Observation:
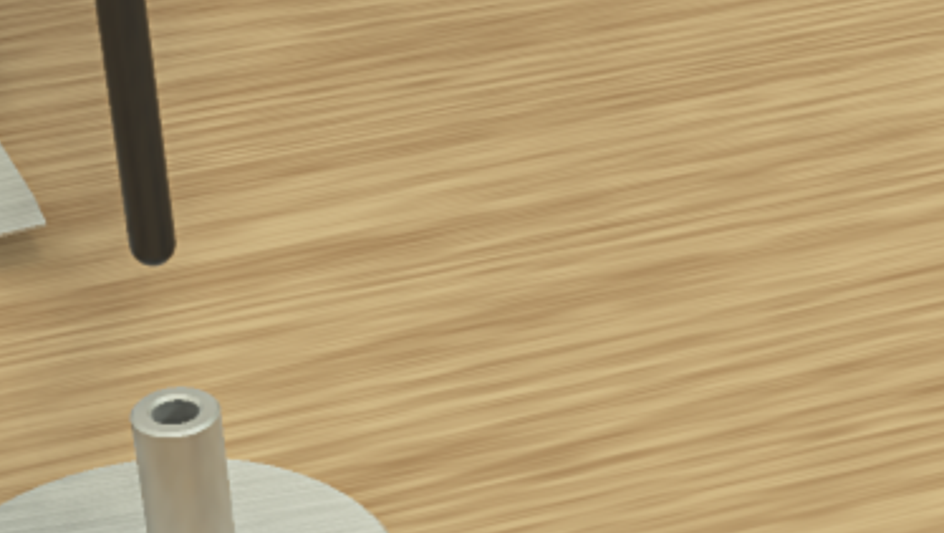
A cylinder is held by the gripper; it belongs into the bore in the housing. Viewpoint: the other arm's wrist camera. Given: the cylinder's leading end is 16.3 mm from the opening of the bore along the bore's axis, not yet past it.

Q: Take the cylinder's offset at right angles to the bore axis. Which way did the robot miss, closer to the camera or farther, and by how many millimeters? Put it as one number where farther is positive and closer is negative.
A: +3 mm

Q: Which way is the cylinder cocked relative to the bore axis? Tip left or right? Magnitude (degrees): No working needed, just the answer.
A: 0 degrees
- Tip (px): (155, 263)
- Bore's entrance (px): (174, 409)
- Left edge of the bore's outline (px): (150, 412)
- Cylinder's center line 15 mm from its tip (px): (137, 133)
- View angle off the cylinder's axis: 61 degrees
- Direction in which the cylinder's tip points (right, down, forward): [0.04, 0.79, 0.61]
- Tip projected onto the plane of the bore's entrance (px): (172, 394)
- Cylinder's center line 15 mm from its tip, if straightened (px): (137, 132)
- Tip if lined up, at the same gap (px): (157, 277)
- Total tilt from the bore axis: 0 degrees
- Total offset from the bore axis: 3 mm
